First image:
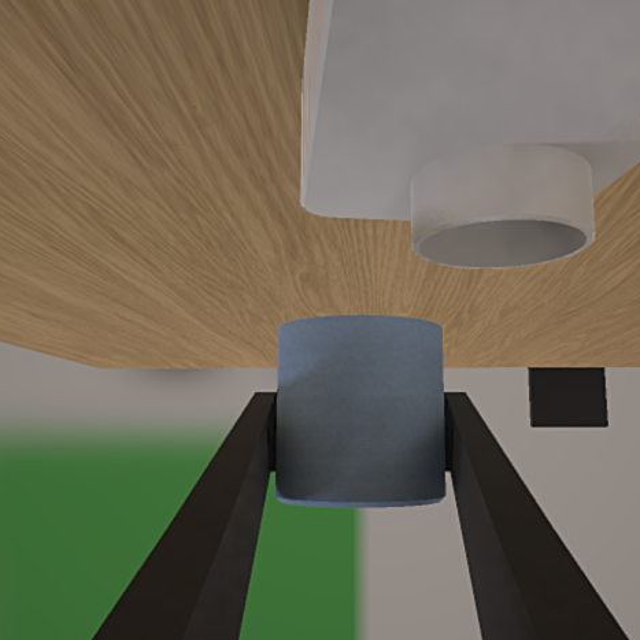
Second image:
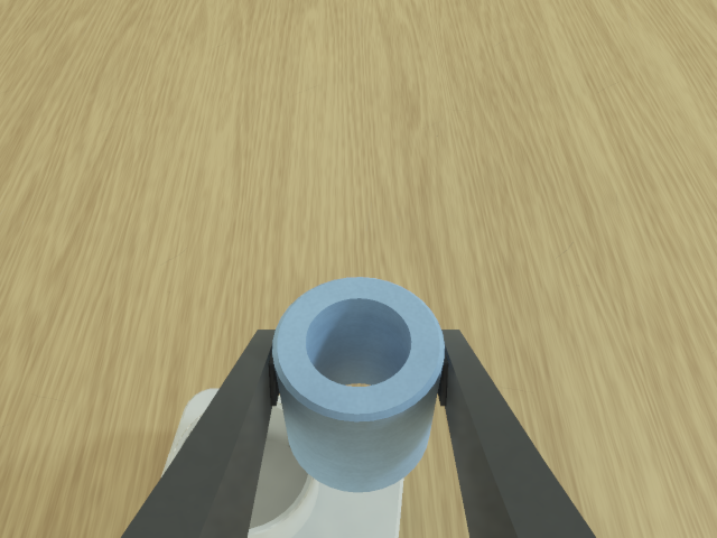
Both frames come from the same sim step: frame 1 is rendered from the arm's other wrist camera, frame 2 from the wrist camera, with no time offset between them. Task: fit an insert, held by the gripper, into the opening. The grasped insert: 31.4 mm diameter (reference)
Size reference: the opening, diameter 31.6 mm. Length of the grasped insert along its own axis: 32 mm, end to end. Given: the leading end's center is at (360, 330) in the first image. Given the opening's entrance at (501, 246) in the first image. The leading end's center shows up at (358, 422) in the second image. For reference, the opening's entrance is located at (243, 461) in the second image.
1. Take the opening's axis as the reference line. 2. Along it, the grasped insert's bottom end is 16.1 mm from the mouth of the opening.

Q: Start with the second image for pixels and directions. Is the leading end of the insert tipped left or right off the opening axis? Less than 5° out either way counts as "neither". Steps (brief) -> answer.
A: Leading end at (358, 422)
30 mm back along its center line: (358, 345)
If it were straight, that would be at (358, 345)
The difference has a component of 0.0 px right
At about 5.41 px/mm, that's 0.0 / 5.41 = 0.0 mm
Its back end leans asin(0.0 / 30) = 0° that way
Answer: neither
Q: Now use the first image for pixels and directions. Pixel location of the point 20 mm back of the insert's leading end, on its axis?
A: (360, 435)
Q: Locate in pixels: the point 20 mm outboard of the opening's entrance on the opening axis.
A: (504, 349)
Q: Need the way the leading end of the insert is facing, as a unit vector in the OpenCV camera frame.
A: [0.00, -0.99, 0.17]
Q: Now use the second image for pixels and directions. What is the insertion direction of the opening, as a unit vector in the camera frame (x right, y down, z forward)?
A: [0.00, 0.65, 0.76]
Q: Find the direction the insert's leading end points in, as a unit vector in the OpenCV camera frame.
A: [0.00, 0.65, 0.76]
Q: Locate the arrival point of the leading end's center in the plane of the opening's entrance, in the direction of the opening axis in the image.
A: (358, 453)
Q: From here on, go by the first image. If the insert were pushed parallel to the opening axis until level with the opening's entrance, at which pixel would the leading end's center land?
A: (360, 249)
